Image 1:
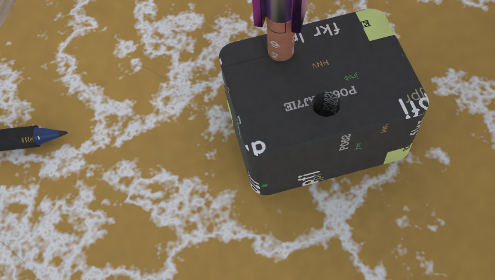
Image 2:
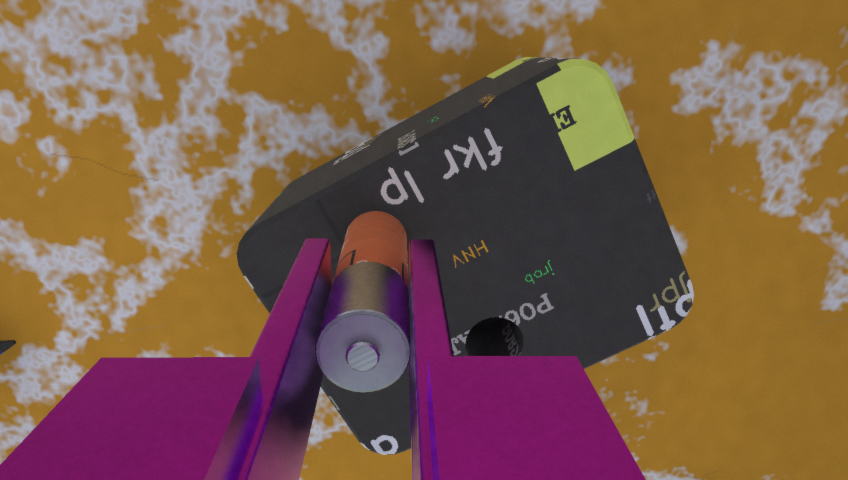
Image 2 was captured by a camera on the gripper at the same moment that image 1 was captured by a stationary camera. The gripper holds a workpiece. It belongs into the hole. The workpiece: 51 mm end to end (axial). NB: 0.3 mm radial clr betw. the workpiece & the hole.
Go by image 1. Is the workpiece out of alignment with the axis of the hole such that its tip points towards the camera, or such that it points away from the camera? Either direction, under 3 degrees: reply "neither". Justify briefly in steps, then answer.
Tip at (280, 50)
30 mm back along its center line: (280, 13)
If it were straight, that would be at (280, 12)
The difference has a component of 0.9 px towards the camera
At about 1.55 px/mm, that's 0.9 / 1.55 = 0.6 mm
Its rear end leans asin(0.6 / 30) = 1° that way, so its tip points away from the camera
So: neither

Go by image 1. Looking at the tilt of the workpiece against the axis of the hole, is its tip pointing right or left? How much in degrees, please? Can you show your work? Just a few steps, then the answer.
Tip at (280, 50)
30 mm back along its center line: (280, 13)
If it were straight, that would be at (280, 12)
The difference has a component of 0.5 px right
At about 2.03 px/mm, that's 0.5 / 2.03 = 0.2 mm
Its rear end leans asin(0.2 / 30) = 0° that way
So: 0 degrees

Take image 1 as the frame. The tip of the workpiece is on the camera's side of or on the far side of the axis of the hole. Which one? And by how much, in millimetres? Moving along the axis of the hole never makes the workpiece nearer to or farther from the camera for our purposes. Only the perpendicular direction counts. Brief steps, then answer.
Image 1: tip at (280, 50), hole at (326, 104)
Image 2: tip at (376, 239), hole at (494, 343)
Let g be the gap along the axis, d the offset away from image 1's camera, and s the offset to the right in image 1
s ≈ -24.8 mm
In image 1 it looks 26.2 mm out along the axis: 0.54 g + 0.84 d + 0.07 s = 26.2
In image 2 it looks -30.4 mm out along the axis: 0.51 g - 0.85 d + 0.14 s = -30.4
Solving: g = 1.3 mm, d = 32.4 mm
So: 32.4 mm to the far side
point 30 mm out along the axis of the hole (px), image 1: (330, 69)
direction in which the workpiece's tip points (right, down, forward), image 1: [0.06, 0.46, 0.88]
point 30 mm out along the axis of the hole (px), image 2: (517, 417)
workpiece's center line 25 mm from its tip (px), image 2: (371, 283)
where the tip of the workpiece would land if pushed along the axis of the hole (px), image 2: (376, 238)
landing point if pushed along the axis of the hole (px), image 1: (280, 52)
